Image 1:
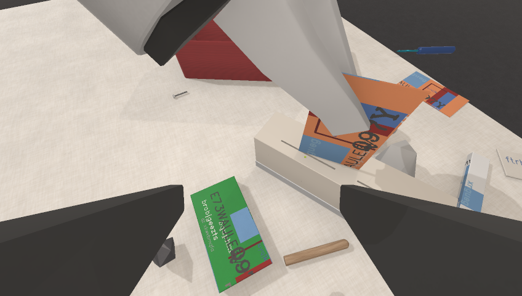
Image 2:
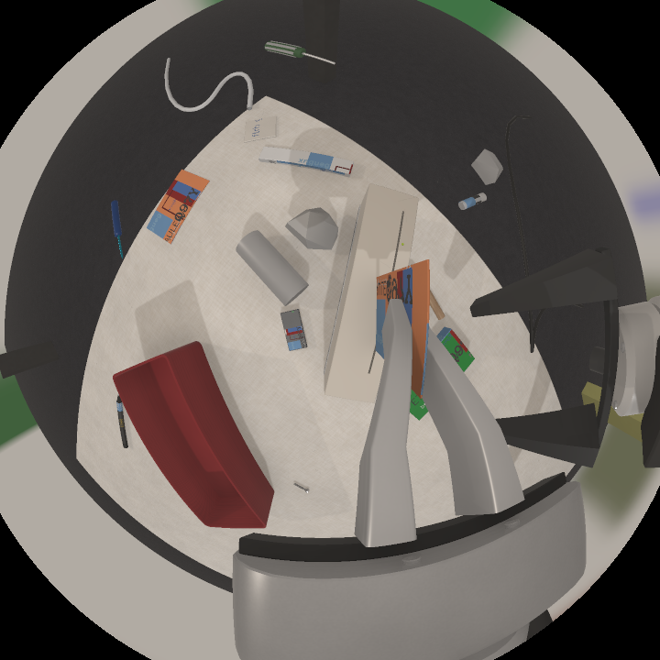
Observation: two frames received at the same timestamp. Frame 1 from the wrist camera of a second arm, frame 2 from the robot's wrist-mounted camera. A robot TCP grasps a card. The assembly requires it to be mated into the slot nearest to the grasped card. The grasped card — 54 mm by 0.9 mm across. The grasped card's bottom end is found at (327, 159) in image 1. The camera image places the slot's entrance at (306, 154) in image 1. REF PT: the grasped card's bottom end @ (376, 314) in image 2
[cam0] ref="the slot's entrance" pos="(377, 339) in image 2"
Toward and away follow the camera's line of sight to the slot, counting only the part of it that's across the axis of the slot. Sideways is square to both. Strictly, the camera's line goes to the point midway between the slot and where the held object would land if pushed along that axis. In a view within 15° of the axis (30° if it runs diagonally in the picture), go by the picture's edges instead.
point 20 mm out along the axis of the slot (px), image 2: (384, 344)
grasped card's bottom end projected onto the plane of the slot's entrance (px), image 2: (376, 314)
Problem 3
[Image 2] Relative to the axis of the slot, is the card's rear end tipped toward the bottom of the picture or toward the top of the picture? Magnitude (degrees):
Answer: 0°
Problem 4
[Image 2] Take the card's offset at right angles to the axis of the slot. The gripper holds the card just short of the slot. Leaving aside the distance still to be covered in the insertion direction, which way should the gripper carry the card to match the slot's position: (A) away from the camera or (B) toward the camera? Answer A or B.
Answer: A
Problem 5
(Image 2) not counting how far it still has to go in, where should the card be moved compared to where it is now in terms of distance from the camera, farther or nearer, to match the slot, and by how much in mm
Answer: farther, 10 mm
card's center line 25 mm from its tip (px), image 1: (336, 144)
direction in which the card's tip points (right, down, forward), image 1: [0.02, 0.52, 0.85]
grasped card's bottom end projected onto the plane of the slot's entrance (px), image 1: (327, 159)
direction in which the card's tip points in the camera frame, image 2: [0.00, -0.15, 0.99]
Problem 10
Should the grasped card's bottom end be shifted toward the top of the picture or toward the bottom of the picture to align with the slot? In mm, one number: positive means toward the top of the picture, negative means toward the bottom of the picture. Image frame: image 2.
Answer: -16
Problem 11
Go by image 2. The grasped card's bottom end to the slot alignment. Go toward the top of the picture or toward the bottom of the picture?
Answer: down
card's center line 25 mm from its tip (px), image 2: (385, 317)
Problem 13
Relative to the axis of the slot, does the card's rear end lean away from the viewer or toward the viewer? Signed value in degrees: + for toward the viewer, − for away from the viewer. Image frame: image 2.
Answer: 0
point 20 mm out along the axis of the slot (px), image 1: (311, 141)
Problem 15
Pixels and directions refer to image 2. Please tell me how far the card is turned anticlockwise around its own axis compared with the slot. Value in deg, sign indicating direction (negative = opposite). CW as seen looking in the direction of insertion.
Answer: 12
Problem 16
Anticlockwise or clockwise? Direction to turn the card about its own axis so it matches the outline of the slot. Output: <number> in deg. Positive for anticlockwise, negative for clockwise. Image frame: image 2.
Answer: -12
